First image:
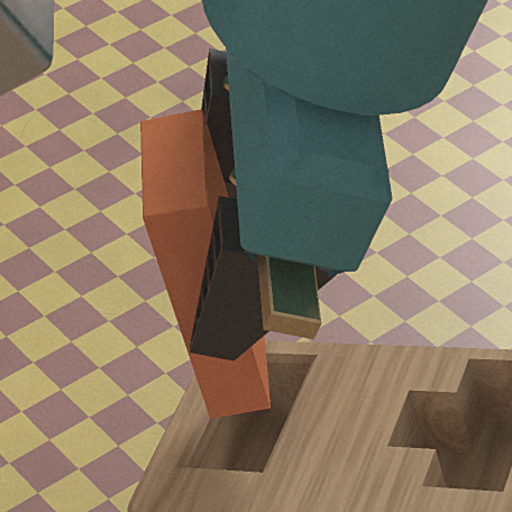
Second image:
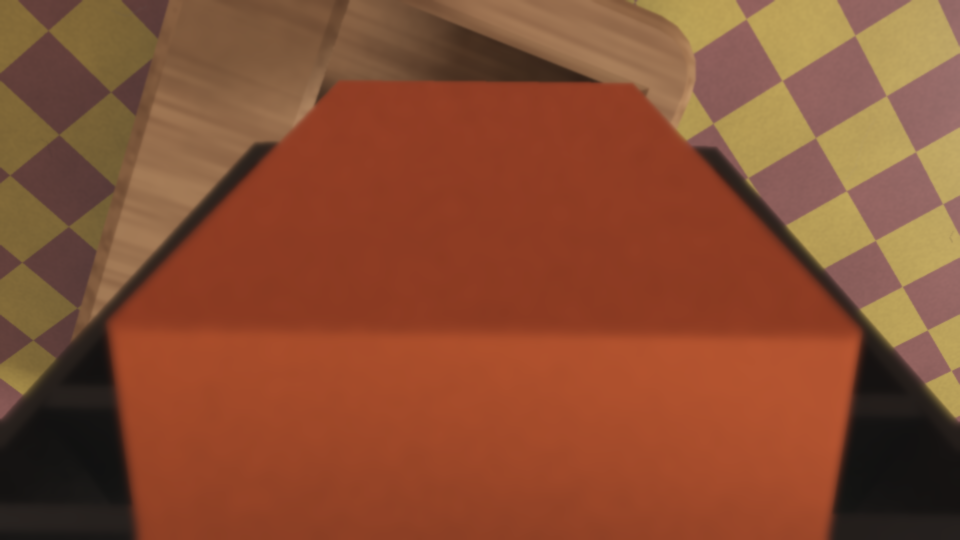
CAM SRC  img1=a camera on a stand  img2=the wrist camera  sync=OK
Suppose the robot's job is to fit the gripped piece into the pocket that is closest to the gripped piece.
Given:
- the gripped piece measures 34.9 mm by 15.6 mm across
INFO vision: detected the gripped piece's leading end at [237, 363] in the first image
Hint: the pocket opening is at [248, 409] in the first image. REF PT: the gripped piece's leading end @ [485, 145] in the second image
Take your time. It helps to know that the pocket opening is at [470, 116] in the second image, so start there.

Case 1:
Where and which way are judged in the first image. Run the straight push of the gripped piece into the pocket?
No. Swing the gripped piece's tail end 8° away from the camera, pivoting on its tip. Turn it 21° clockwise, as seen from its tail end. Then slide it straight in.
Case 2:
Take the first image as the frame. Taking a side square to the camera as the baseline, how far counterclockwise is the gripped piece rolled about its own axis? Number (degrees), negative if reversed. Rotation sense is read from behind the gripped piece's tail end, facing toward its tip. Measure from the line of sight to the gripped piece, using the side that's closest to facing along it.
-10
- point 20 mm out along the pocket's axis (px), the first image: [228, 352]
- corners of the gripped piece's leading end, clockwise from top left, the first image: [205, 320], [262, 309], [270, 408], [210, 419]
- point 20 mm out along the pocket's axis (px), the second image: [489, 142]
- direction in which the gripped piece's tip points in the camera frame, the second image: [0.01, -0.35, 0.94]
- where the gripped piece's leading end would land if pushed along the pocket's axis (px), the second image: [470, 124]
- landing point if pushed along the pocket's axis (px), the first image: [252, 408]
